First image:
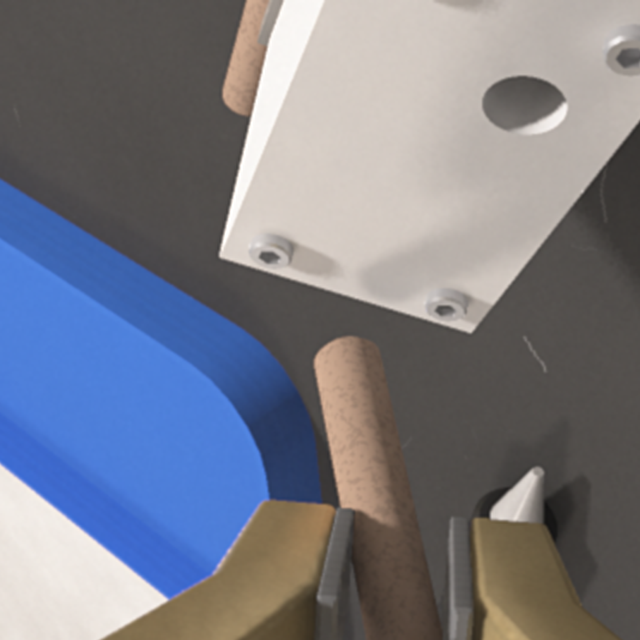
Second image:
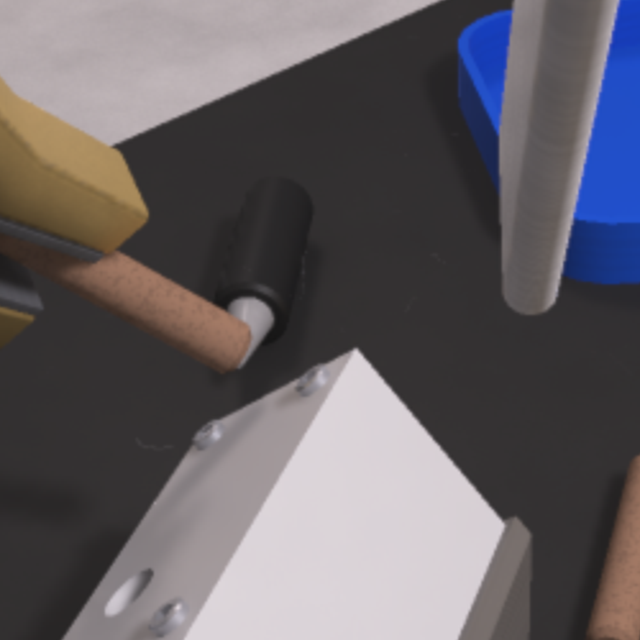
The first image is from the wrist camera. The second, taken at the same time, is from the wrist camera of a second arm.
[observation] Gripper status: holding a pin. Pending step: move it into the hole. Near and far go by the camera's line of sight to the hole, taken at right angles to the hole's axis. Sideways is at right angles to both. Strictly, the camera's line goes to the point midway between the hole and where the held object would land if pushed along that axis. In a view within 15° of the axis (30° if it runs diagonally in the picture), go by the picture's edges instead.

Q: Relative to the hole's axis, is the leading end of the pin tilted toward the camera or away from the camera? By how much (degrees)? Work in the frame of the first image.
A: Away, 9°

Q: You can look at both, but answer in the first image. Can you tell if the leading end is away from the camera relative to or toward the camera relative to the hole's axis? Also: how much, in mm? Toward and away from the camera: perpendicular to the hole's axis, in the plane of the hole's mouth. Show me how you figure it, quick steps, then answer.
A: The first image: leading end at (345, 352), hole at (524, 105)
The second image: leading end at (241, 352), hole at (129, 592)
Let g be the gap along the axis, d the offset away from the first image's camera, and s the offset to the right in the first image
s ≈ -15.7 mm
In the first image it looks 31.9 mm out along the axis: 0.75 g + 0.66 d + 0.05 s = 31.9
In the second image it looks 14.0 mm out along the axis: 0.96 g + 0.24 d + 0.17 s = 14.0
Solving: g = 7.0 mm, d = 41.6 mm
Final answer: Away, 41.6 mm

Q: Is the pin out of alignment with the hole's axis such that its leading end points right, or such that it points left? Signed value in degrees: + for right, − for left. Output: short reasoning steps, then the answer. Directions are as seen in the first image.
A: Leading end at (345, 352)
30 mm back along its center line: (387, 554)
If it were straight, that would be at (307, 570)
The difference has a component of 77.2 px right
At about 8.66 px/mm, that's 77.2 / 8.66 = 8.9 mm
Its back end leans asin(8.9 / 30) = 17° that way, so its leading end points left
Final answer: -17

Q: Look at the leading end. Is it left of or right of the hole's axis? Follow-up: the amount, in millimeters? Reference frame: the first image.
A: Left, 15.7 mm
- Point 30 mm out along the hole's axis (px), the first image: (494, 356)
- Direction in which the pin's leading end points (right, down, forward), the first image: [-0.16, -0.81, 0.56]
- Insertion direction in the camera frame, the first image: [0.15, -0.88, 0.44]
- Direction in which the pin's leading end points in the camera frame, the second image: [0.83, 0.44, 0.34]
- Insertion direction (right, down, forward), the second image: [0.61, 0.70, 0.36]
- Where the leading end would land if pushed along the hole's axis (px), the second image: (273, 388)
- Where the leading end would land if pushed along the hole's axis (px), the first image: (354, 303)
